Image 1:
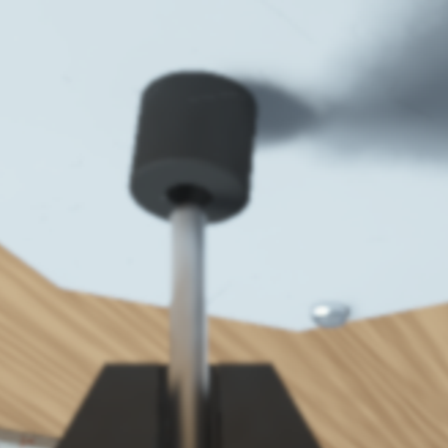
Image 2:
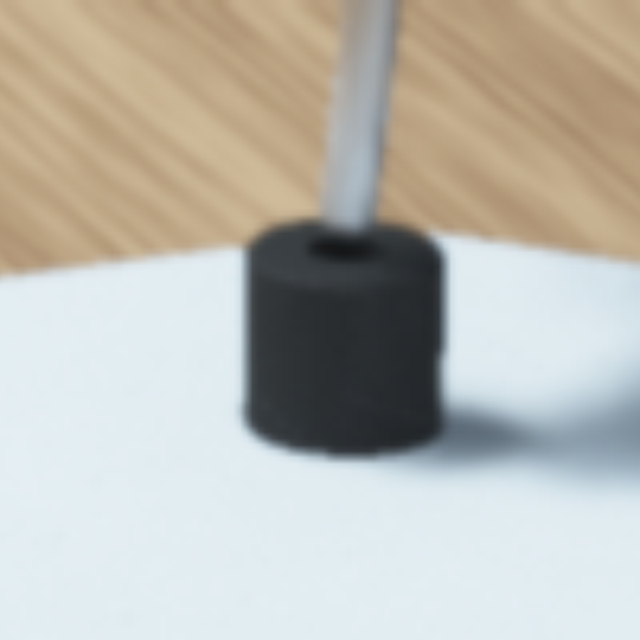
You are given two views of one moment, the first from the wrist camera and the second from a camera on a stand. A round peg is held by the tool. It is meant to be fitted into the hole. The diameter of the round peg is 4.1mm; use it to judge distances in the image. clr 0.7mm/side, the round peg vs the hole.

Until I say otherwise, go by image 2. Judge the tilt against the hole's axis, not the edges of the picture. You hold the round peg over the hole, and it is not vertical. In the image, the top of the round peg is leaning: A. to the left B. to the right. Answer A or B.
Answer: B
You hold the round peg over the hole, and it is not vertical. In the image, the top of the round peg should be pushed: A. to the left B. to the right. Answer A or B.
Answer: A
